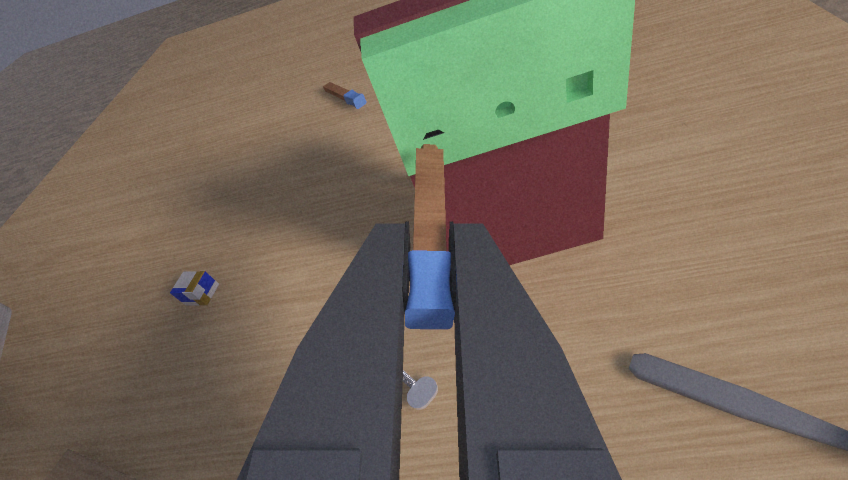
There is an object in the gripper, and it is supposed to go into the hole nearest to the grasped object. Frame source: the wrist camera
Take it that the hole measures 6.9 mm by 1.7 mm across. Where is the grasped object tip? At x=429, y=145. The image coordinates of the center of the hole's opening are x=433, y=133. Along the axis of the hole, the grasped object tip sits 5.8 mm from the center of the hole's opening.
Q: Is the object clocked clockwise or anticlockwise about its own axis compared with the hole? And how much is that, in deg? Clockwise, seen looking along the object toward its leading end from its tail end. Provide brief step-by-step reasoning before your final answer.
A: Across its leading end, its midline runs from x=421, y=145 to x=437, y=145
Matched to the hole, that would run from x=421, y=147 to x=437, y=143
So it's rolled about 17° clockwise
=> 17 deg clockwise

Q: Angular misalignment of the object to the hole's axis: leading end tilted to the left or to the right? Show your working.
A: Leading end at x=429, y=145
50 mm back along its center line: x=429, y=276
If it were straight, that would be at x=458, y=263
The difference has a component of 32.0 px to the left
At about 4.12 px/mm, that's 32.0 / 4.12 = 7.8 mm
Its tail end leans asin(7.8 / 50) = 9° that way, so its leading end points to the right
=> Right

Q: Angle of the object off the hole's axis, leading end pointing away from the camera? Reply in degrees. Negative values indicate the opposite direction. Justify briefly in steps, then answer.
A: If it were straight, the object would be seen about 35° from end-on
It's seen about 39° from end-on
Its tail end leans 39 - 35 = 4° further from the camera, so its leading end points nearer to the camera
=> -4

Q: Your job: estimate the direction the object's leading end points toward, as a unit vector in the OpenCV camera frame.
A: [0.00, -0.79, 0.62]

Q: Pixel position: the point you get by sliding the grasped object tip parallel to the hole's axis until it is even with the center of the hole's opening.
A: x=426, y=135
